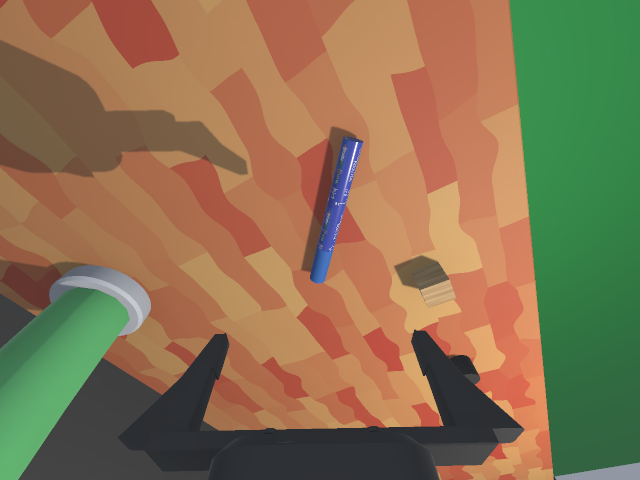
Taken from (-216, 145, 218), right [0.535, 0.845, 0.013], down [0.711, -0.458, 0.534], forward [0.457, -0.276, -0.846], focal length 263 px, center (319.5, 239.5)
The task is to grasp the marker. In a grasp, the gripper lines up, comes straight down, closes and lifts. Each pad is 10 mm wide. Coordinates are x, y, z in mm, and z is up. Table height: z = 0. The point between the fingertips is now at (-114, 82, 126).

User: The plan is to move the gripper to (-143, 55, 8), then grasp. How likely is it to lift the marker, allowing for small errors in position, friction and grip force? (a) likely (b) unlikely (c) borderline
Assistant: b

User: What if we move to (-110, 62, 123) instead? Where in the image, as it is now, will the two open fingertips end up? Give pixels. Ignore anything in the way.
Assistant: (210, 350) and (381, 347)

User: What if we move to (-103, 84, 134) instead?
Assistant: (241, 361) and (427, 357)
